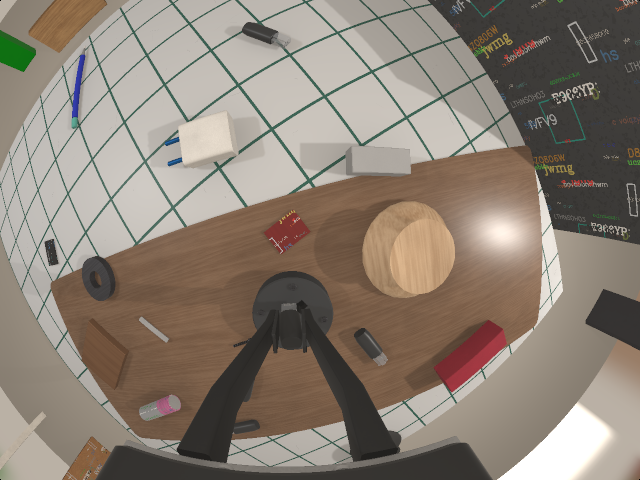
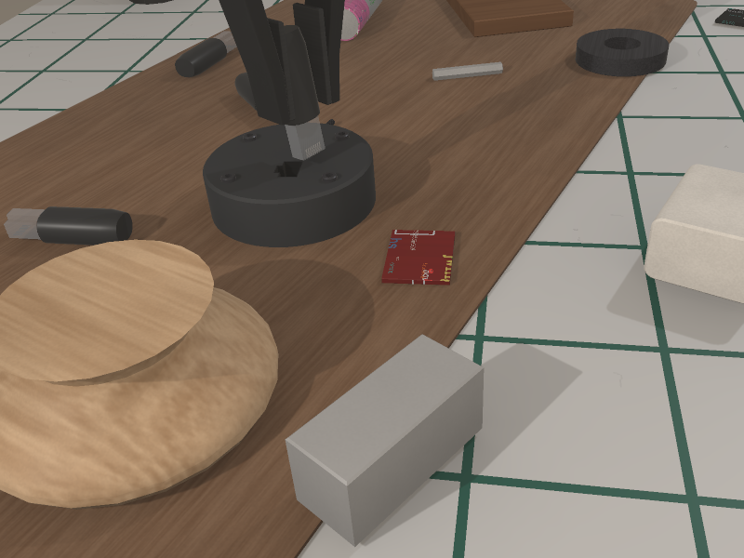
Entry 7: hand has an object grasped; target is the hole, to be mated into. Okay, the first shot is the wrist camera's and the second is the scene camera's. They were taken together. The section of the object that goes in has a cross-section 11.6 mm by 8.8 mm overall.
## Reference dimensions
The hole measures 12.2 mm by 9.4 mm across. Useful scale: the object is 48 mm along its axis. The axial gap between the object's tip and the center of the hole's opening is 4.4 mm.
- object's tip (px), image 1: x=289, y=306
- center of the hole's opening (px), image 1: x=299, y=307
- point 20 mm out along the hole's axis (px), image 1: x=299, y=318
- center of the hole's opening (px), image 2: x=290, y=169
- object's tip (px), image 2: x=309, y=153
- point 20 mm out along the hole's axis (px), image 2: x=283, y=122
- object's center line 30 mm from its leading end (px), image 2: x=292, y=80
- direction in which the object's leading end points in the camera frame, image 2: [0.16, 0.82, 0.54]
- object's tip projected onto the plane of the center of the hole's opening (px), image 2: x=310, y=163
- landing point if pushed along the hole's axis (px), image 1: x=289, y=304

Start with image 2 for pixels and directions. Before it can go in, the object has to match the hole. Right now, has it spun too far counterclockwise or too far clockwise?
clockwise

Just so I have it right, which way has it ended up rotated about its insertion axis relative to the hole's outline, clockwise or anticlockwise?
Clockwise

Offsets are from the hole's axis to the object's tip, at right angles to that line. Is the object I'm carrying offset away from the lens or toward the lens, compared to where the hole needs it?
It's offset away from the lens.

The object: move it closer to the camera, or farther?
Closer

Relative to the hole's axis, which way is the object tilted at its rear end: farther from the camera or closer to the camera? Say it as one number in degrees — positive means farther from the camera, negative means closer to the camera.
3.5

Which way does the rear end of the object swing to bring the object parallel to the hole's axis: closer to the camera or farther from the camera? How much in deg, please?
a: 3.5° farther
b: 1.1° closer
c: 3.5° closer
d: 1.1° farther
c

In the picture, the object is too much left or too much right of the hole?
Too much right

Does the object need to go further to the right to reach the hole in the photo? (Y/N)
N

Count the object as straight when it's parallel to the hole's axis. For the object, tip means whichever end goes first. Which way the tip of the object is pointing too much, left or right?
It points too much to the right.

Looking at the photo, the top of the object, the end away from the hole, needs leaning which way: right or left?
right
